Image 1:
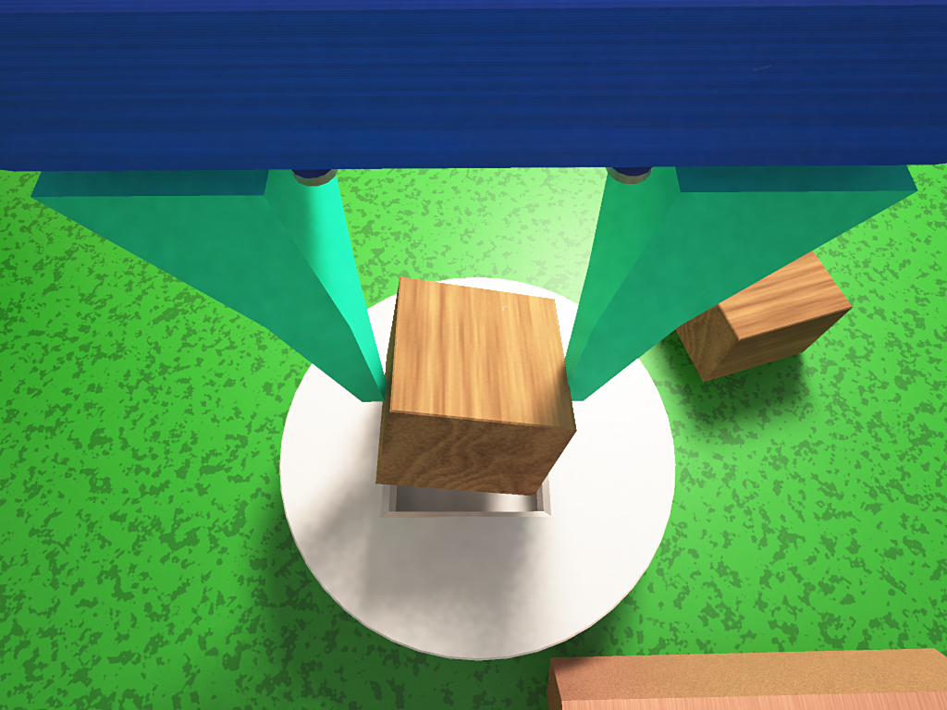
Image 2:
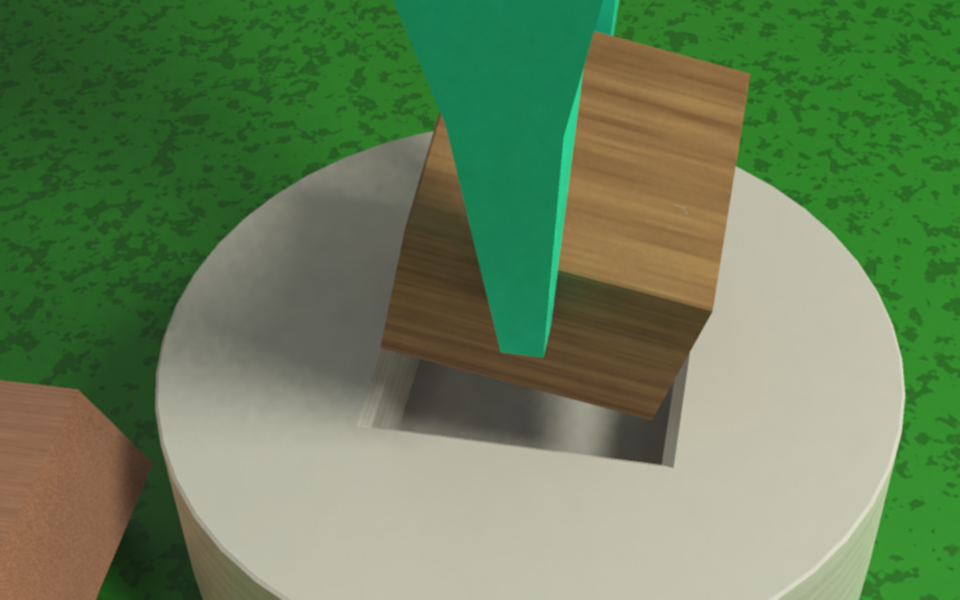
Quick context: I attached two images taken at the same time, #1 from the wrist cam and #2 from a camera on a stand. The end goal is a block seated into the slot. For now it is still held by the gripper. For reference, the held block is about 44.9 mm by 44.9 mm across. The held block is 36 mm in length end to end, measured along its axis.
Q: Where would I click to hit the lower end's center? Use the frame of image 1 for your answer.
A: (455, 423)

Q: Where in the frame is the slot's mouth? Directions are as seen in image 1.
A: (466, 435)

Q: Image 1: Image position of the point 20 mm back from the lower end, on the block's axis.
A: (469, 383)

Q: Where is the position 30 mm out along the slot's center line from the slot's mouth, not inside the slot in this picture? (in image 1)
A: (464, 399)

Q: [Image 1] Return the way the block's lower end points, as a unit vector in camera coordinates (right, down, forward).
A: [-0.21, 0.62, 0.75]

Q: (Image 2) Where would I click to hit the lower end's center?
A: (542, 271)

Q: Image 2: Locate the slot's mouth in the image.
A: (539, 333)

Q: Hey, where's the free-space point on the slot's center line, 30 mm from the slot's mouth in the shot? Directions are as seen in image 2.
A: (539, 199)

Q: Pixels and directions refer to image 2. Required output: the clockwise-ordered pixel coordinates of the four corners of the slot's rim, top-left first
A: (434, 227), (692, 256), (662, 456), (371, 418)

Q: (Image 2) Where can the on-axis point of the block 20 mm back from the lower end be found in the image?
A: (566, 204)

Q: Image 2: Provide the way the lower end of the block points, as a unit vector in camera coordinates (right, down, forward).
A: [-0.16, 0.50, 0.85]

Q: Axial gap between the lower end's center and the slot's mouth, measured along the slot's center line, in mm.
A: 12 mm

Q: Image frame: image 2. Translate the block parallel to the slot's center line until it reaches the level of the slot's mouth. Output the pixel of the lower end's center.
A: (542, 321)

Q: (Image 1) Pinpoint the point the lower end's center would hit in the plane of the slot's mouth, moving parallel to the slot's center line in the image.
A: (456, 435)

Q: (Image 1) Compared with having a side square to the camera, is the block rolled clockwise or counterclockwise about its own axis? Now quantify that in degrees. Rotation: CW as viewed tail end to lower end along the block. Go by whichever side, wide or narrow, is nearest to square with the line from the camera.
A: 17° counterclockwise

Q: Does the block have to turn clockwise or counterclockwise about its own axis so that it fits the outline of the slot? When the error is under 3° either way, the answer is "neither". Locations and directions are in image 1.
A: neither

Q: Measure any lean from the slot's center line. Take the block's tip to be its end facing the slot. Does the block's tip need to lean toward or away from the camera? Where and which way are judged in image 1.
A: It needs to lean away from the camera.

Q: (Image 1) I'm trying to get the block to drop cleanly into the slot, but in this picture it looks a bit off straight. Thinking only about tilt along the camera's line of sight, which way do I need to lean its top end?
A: Toward the camera

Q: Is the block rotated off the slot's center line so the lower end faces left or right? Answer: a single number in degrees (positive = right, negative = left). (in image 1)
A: -14

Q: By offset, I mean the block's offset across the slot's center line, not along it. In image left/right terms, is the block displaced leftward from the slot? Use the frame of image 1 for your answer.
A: Yes

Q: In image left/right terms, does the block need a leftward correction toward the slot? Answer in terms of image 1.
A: No
